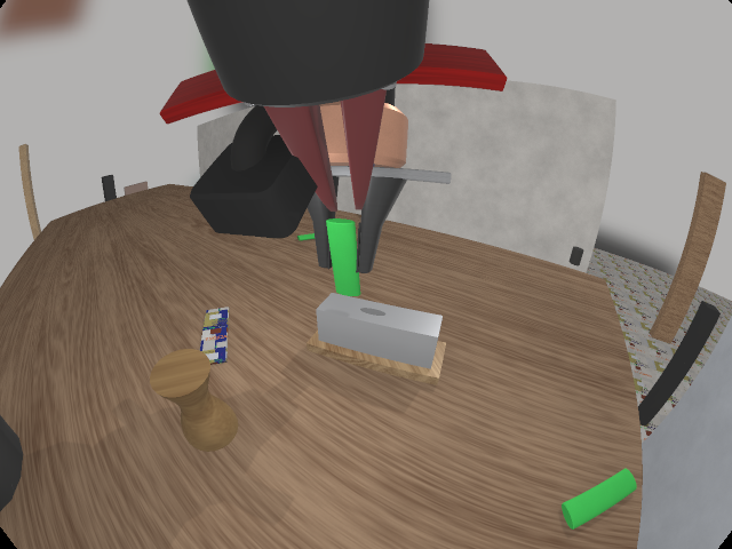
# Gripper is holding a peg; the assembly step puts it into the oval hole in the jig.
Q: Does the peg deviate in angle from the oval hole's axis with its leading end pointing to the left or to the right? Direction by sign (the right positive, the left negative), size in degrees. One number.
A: 4
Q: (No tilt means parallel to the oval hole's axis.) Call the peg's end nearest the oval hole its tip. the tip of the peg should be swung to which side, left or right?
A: left
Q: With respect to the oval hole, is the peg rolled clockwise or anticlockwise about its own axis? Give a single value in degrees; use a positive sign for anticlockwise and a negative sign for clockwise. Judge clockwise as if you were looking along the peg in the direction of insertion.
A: 5
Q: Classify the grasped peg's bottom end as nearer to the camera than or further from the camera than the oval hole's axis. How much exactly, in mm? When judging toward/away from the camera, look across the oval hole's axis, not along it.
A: Further, 6.9 mm
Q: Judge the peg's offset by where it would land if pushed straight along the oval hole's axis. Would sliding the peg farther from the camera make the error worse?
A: Yes
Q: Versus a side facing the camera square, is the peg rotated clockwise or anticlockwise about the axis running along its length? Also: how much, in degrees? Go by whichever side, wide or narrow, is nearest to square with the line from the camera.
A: Clockwise, 22°
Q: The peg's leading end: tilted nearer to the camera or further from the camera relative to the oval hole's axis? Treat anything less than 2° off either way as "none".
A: Further
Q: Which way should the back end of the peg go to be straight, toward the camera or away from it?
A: Away from the camera, by 11°.
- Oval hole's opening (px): [372, 311]
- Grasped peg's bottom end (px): [348, 293]
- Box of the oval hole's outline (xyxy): [360, 307, 385, 315]
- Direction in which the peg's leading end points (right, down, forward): [0.04, 0.80, 0.60]
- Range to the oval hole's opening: 18.7 cm
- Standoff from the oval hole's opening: 9.8 mm
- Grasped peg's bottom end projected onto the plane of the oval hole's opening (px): [348, 305]
